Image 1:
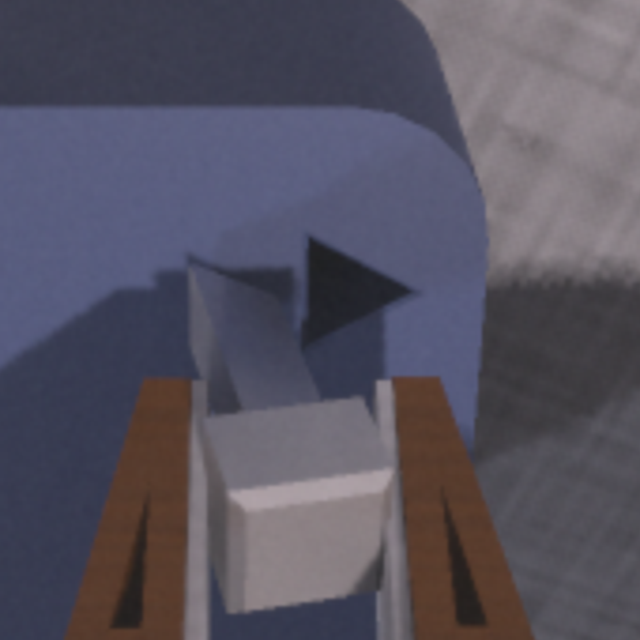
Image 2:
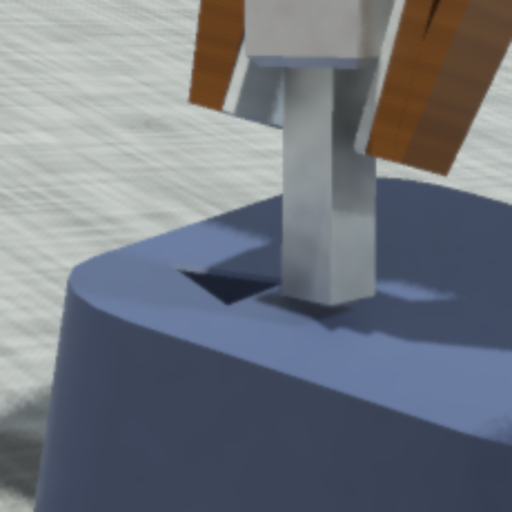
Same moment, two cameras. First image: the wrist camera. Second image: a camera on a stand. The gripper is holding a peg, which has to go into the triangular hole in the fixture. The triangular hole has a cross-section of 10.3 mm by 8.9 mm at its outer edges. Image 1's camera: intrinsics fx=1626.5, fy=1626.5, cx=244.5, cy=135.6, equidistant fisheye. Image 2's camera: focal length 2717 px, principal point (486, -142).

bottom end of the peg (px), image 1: (218, 300)
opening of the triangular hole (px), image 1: (343, 294)
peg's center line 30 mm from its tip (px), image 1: (310, 544)
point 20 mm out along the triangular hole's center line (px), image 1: (357, 426)
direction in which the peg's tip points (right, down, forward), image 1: [-0.22, -0.47, 0.86]
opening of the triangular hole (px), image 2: (229, 282)
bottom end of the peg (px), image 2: (329, 302)
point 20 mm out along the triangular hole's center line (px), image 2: (262, 68)
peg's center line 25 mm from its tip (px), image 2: (331, 20)
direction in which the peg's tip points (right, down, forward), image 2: [-0.01, 1.00, -0.04]
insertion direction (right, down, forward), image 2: [-0.16, 0.98, 0.14]
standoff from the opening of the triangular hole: 1.1 mm
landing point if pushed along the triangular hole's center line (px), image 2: (327, 313)
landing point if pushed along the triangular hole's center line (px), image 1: (218, 294)
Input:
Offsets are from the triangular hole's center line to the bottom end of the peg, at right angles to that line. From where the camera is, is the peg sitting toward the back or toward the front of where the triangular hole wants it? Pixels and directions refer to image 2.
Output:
front
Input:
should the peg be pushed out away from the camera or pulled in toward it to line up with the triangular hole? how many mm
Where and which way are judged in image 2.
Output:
pushed out away from the camera, 4.8 mm
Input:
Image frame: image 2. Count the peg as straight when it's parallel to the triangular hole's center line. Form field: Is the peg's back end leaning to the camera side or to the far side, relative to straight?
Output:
The back end leans 11° to the far side.
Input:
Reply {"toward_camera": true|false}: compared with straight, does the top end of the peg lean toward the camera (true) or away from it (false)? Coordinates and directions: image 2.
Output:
{"toward_camera": false}
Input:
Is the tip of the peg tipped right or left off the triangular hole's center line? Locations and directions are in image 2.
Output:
right
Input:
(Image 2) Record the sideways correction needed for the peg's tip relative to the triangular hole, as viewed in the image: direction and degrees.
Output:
Left, 9°
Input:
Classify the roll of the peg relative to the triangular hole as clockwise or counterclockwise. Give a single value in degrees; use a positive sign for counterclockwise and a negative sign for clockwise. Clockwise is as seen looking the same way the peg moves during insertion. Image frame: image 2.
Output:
0
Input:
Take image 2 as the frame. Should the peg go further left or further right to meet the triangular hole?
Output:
left
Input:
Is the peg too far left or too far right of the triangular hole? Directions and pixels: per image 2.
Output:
right
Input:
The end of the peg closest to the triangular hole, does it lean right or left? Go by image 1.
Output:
It leans left.
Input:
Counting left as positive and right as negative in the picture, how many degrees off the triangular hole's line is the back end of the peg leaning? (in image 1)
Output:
-12°
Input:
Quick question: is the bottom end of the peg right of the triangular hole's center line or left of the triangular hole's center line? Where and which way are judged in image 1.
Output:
left
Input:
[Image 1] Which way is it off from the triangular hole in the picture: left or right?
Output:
Left
